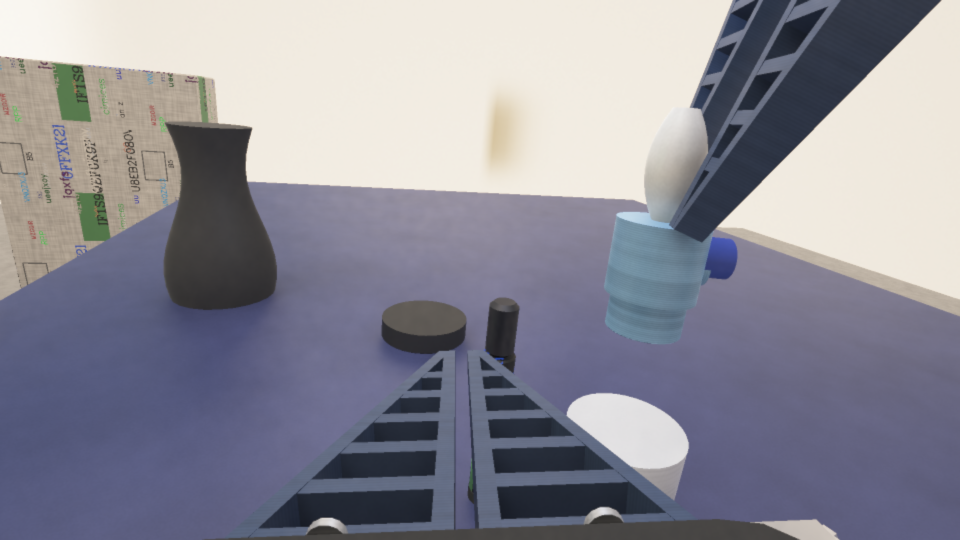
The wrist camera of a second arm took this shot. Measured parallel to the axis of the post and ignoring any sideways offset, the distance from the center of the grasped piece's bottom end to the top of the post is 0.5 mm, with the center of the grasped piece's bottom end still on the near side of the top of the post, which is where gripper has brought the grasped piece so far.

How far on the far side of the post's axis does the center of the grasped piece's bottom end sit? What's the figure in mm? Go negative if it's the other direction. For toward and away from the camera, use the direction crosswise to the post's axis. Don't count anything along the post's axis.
-3.8

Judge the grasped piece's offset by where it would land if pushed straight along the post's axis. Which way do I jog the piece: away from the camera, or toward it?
away
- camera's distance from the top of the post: 15.1 cm
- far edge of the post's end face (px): [506, 297]
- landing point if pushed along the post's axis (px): [641, 330]
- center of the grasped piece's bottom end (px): [641, 328]
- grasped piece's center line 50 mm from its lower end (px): [677, 152]
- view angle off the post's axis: 68°

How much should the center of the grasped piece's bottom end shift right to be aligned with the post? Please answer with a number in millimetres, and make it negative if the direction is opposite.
-41.4

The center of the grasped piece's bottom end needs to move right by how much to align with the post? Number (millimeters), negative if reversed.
-41.4

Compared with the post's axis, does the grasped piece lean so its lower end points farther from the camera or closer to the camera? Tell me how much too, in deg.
closer, 2°

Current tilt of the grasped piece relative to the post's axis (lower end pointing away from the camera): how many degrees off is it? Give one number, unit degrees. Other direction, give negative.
-2
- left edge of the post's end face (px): [494, 299]
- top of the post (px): [505, 301]
